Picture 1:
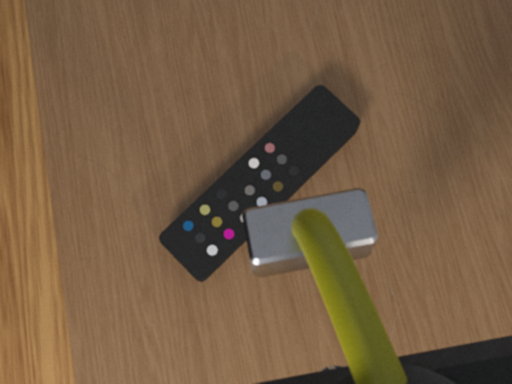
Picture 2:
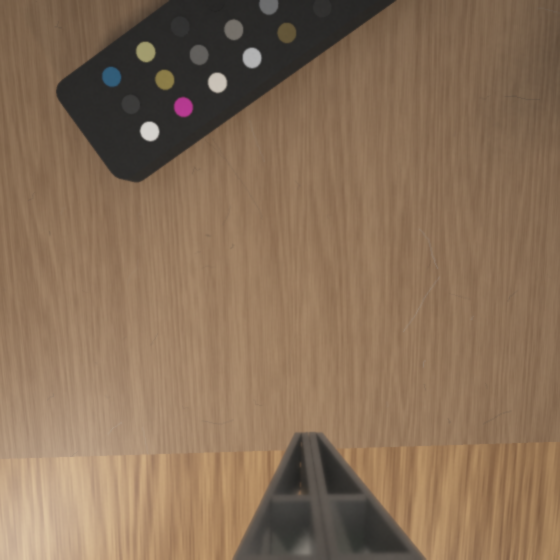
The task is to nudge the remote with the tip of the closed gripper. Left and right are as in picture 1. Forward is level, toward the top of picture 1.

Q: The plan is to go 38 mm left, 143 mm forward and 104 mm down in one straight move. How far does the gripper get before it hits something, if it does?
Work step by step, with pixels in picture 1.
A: Path of the gripper's tip: (332, 381) to (260, 176)
Height above the table: 91 mm to -13 mm
After 132 mm, a finger hits the remote at (269, 213).
Answer: About 132 mm
